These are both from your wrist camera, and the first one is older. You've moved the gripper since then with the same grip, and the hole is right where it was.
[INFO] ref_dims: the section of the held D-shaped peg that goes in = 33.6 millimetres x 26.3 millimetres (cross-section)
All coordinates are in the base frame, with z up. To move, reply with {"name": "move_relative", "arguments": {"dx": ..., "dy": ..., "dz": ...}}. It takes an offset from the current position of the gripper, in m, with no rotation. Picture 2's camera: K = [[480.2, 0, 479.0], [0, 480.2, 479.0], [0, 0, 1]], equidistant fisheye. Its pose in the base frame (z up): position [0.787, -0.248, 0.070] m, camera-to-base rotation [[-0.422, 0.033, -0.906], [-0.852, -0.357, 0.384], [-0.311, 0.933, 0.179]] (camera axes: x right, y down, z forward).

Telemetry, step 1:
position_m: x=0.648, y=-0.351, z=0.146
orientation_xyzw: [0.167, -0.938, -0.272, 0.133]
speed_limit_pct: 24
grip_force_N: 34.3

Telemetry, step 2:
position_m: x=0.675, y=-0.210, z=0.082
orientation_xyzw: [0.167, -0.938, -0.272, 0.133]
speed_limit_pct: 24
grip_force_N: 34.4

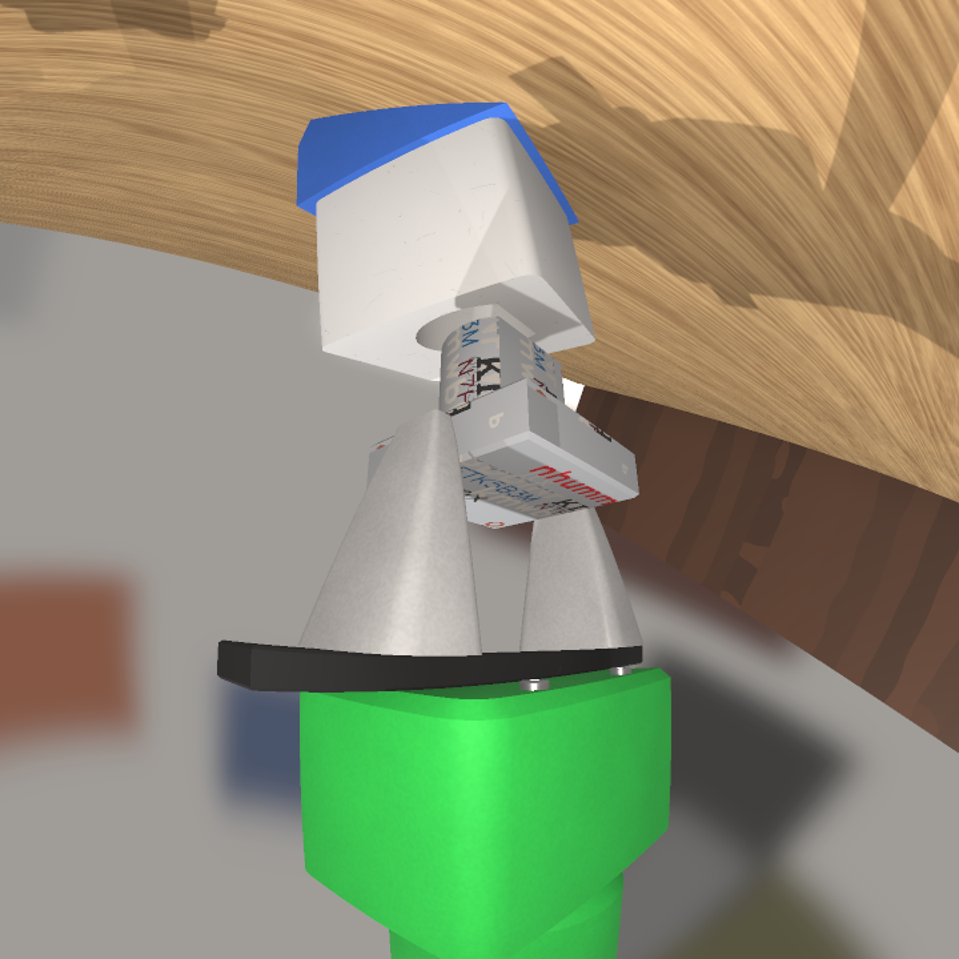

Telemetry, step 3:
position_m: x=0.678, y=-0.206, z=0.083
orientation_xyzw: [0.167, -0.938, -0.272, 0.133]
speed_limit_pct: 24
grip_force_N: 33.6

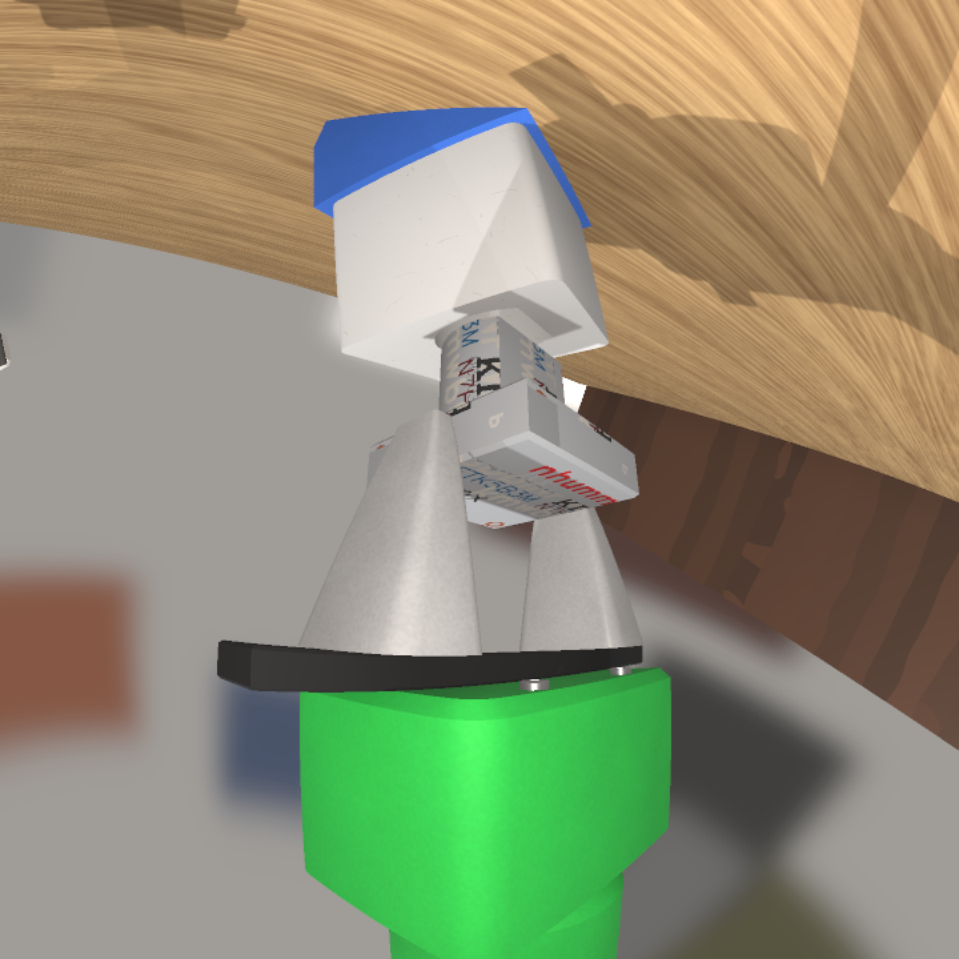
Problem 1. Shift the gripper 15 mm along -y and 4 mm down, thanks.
{"name": "move_relative", "arguments": {"dx": 0.000, "dy": -0.015, "dz": -0.004}}
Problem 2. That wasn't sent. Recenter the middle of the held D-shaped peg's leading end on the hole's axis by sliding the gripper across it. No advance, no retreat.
{"name": "move_relative", "arguments": {"dx": 0.001, "dy": 0.000, "dz": 0.000}}
